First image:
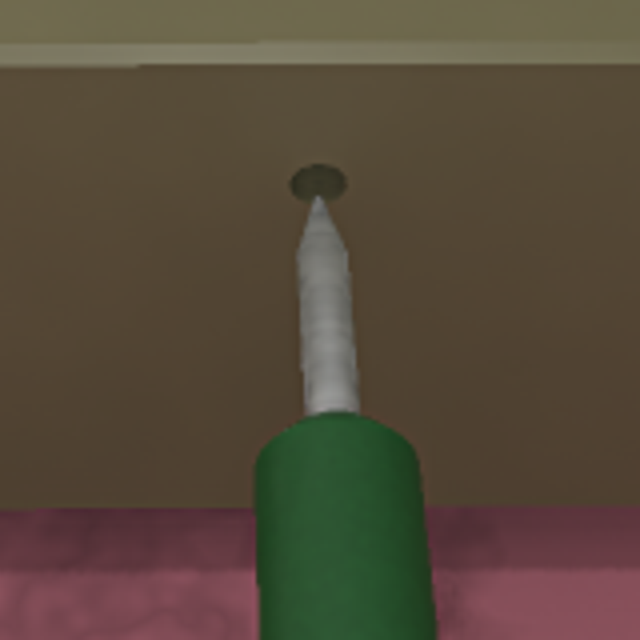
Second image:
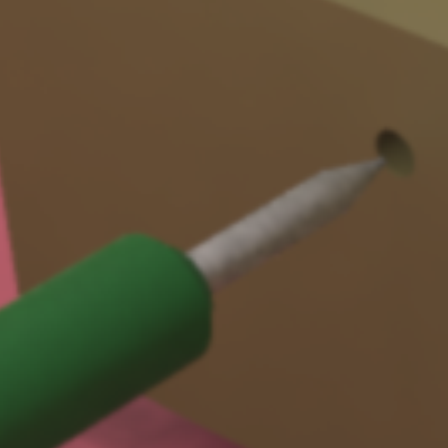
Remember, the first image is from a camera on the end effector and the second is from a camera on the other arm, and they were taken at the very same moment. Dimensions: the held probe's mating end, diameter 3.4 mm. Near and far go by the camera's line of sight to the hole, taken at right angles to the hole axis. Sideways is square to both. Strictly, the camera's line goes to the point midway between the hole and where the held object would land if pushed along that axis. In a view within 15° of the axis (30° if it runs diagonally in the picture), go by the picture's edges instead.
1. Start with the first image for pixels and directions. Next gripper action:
It's lined up and straight, so guide it straight in.
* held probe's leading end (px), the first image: (318, 198)
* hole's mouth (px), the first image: (318, 184)
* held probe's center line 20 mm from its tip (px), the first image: (335, 449)
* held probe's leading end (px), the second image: (383, 161)
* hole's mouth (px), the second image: (395, 153)
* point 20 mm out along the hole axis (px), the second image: (189, 279)
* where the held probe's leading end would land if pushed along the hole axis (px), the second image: (394, 155)
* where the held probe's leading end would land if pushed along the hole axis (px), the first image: (317, 186)

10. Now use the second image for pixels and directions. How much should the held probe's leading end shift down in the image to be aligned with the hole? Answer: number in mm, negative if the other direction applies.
-0.1
